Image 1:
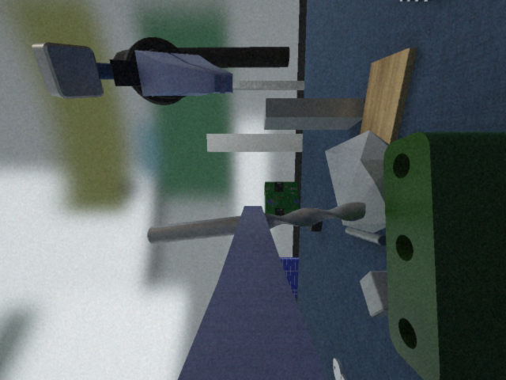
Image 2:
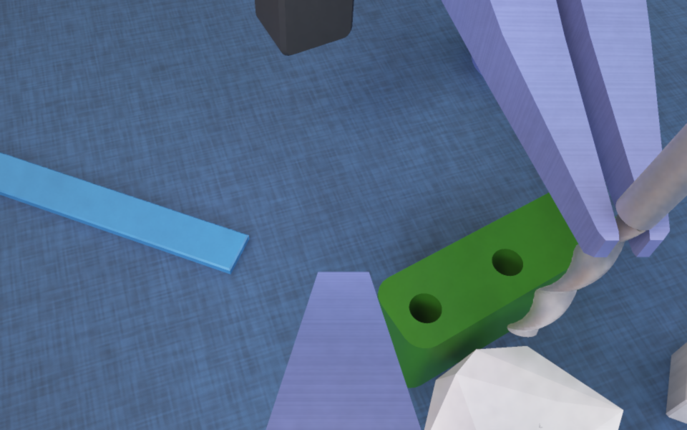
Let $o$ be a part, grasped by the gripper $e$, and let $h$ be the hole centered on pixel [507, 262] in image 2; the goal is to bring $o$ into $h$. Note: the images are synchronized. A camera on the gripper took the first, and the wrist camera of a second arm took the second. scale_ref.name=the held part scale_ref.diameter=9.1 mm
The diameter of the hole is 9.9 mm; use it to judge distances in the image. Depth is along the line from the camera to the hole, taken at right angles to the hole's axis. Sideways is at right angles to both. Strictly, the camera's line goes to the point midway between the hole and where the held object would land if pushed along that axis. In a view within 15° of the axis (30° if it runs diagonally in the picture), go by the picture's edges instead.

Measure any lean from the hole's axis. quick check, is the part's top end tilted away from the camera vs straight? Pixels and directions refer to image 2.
yes
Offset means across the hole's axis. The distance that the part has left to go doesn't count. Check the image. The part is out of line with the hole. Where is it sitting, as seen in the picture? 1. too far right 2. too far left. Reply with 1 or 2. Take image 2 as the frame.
1
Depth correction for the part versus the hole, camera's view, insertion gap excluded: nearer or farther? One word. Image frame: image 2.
farther
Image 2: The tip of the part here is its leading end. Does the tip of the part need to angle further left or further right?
Further right
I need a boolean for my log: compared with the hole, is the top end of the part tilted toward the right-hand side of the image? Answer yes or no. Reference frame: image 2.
yes
